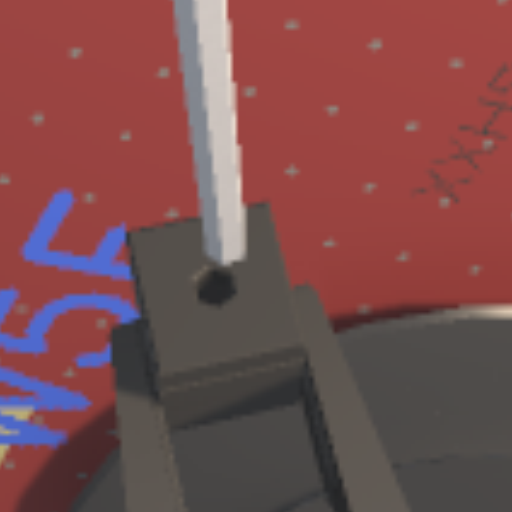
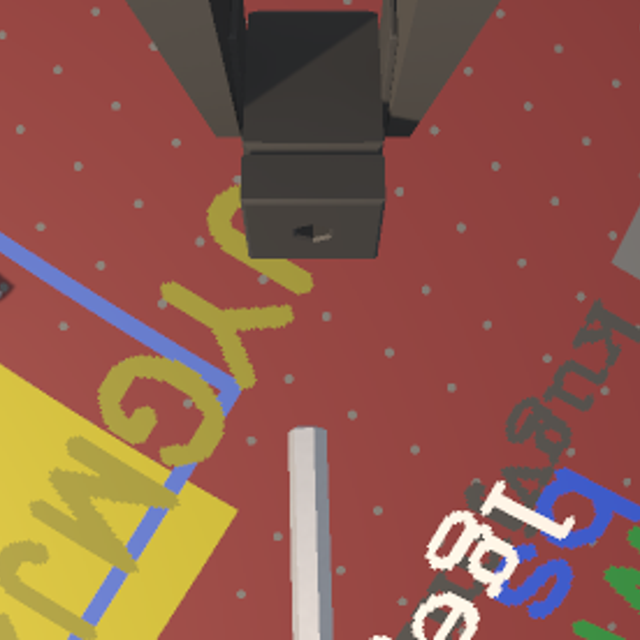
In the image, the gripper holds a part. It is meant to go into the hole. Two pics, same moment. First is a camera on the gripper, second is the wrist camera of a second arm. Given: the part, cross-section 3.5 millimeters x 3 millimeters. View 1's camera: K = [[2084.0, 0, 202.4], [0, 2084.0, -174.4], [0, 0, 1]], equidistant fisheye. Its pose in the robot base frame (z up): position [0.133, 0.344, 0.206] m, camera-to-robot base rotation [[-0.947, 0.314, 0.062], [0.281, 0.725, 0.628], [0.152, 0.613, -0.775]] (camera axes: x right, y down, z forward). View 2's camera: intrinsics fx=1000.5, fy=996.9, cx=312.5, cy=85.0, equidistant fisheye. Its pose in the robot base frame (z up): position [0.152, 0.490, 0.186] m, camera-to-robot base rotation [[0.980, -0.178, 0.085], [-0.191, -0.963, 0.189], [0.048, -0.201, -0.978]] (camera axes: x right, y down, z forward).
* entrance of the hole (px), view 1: [213, 286]
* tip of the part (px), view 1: [226, 246]
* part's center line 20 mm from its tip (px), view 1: [216, 160]
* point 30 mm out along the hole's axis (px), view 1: [208, 172]
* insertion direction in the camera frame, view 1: [0.02, 0.51, 0.86]
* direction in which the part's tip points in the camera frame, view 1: [0.04, 0.50, 0.86]
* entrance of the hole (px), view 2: [313, 233]
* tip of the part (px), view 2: [307, 429]
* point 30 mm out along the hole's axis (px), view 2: [313, 527]
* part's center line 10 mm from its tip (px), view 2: [310, 537]
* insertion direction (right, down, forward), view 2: [0.00, -0.84, 0.54]
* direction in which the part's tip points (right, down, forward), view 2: [-0.03, -0.84, 0.54]
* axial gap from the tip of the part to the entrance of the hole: 0.0213 m
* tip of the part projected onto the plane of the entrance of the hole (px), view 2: [307, 219]
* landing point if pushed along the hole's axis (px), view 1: [227, 320]
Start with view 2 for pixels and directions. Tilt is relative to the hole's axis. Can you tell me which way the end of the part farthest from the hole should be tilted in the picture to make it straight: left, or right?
Left
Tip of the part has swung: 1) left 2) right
1
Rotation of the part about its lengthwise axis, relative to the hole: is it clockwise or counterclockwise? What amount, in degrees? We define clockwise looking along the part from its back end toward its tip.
Unclear from this view: somewhere between 32 degrees clockwise and 4 degrees clockwise. I'd look again from closer, or from another side.
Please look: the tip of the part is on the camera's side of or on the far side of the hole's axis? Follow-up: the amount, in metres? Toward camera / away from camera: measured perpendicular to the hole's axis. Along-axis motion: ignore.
0.0035 m to the camera's side
